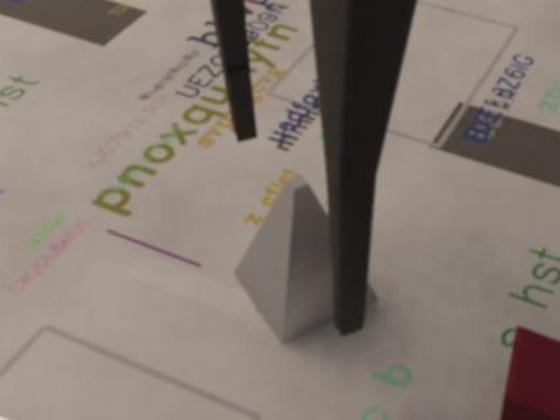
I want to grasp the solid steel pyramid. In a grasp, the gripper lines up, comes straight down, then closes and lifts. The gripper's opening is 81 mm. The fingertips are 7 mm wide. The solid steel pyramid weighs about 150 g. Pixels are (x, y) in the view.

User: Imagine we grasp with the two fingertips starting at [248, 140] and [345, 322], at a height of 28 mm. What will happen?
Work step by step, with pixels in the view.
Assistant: Way in: clear.
The fingers overlap it by 16 mm from their tips.
Width at the pads: 15 mm
Once gripped, the pads press on it about 20° from head-on.
Weight: about 150 g
Center of mass: [303, 258], 3 mm horizontally from the middle of where it's gripped
The pads can hold that.
Answer: It's held firmly, and lifts cleanly.
